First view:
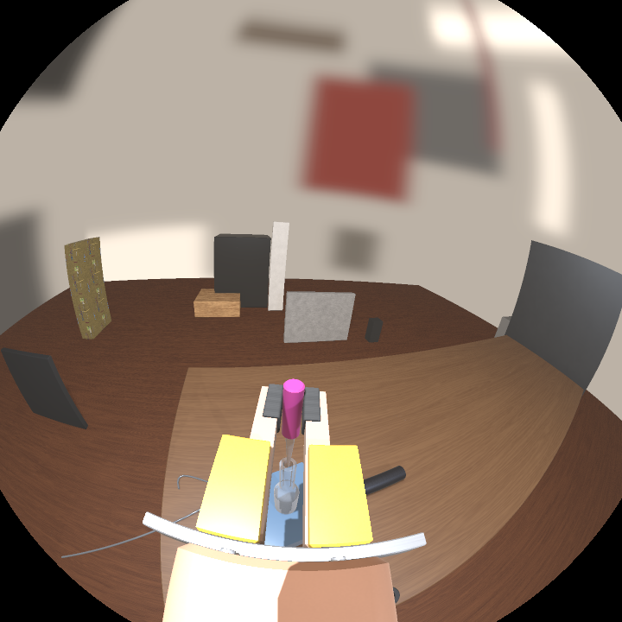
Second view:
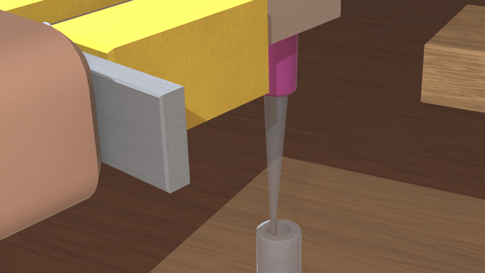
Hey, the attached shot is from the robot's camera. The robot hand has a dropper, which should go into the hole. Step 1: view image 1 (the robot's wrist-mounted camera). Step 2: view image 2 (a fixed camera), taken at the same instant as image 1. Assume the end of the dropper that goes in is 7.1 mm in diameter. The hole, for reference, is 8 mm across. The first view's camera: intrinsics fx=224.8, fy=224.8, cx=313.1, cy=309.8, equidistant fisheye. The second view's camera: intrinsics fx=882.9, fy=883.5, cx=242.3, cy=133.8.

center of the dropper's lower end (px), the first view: (288, 466)
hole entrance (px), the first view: (288, 463)
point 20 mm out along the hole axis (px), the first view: (288, 452)
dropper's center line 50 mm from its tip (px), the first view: (290, 430)
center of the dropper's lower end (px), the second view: (273, 233)
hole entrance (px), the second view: (278, 229)
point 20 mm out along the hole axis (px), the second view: (278, 173)
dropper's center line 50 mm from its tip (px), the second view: (276, 82)
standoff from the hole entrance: 0.2 mm
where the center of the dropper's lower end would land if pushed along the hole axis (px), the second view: (273, 233)
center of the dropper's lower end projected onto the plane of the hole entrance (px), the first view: (288, 466)
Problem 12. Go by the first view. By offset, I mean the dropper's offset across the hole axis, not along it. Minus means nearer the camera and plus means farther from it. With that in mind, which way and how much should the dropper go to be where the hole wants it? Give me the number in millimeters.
+3.1 mm
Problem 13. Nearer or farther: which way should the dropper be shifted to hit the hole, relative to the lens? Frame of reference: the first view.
Farther
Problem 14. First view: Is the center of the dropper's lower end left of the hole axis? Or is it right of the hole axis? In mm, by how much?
right, 0.3 mm
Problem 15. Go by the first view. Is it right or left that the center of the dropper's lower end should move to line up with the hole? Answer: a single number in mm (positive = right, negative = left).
-0.3
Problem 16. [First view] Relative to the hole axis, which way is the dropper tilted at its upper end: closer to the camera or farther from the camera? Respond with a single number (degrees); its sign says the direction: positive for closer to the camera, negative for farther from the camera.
-2
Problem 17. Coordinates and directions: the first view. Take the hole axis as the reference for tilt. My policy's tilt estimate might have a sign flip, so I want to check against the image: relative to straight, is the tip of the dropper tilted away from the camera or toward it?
The tip is tilted toward the camera.
